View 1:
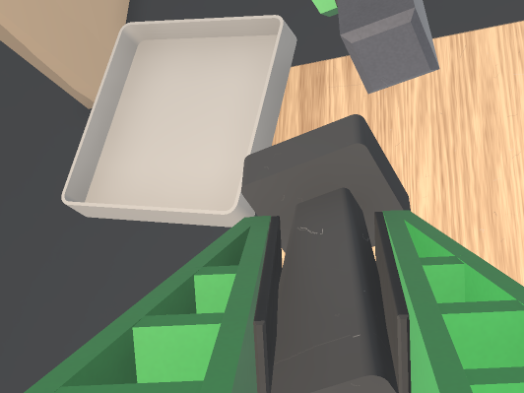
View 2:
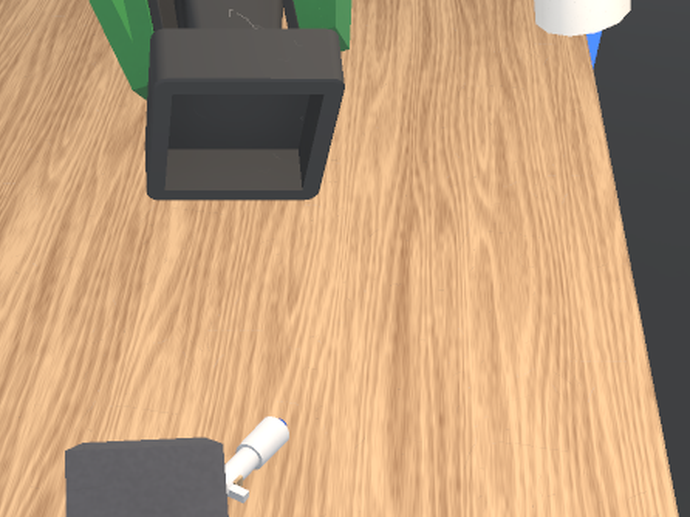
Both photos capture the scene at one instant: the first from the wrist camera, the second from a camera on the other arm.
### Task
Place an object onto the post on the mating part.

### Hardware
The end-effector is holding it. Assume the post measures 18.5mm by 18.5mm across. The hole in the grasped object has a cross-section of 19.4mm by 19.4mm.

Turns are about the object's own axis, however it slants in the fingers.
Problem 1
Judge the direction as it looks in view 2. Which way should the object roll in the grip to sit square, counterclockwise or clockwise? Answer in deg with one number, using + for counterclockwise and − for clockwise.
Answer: +24

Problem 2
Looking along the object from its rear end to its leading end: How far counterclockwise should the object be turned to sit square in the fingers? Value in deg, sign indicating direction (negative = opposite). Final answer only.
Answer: -24

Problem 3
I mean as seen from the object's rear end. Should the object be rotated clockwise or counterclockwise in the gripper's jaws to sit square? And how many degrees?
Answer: 24° clockwise
